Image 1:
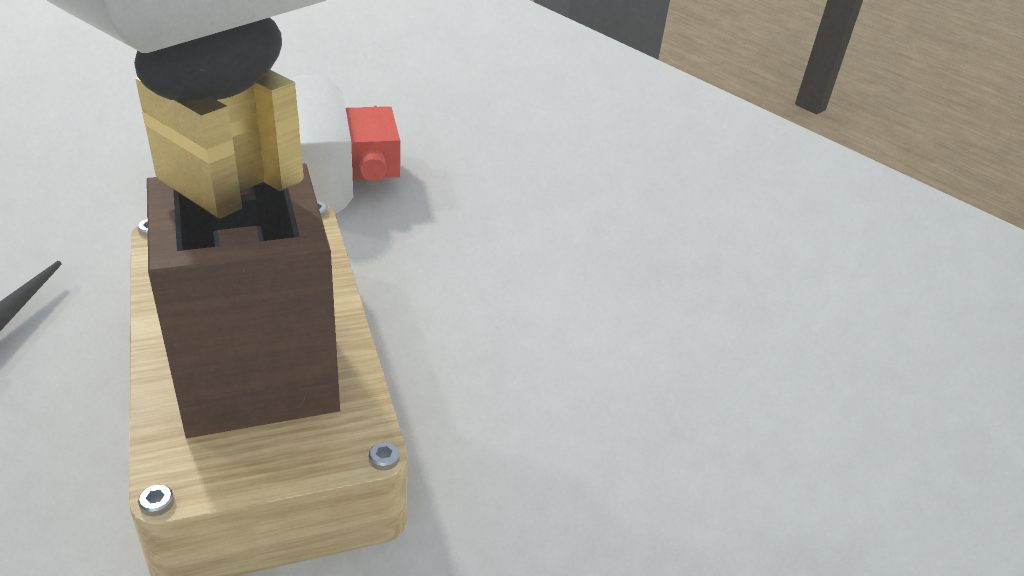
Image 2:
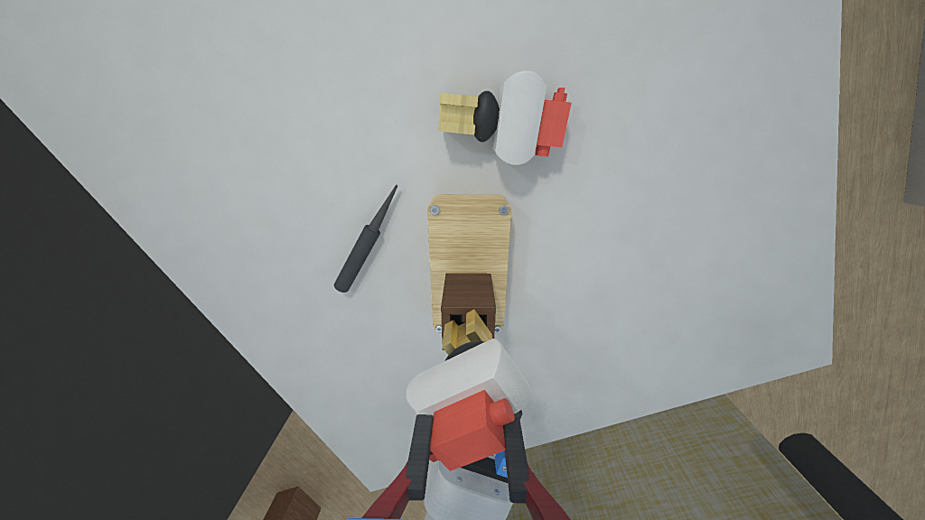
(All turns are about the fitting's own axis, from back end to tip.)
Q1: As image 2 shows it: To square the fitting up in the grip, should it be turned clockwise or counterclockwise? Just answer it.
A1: Clockwise

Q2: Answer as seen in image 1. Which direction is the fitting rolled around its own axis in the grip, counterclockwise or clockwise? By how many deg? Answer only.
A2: Counterclockwise, 32°

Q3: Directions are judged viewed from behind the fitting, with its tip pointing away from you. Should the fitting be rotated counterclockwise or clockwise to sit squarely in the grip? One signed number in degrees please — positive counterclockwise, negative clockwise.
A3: -32
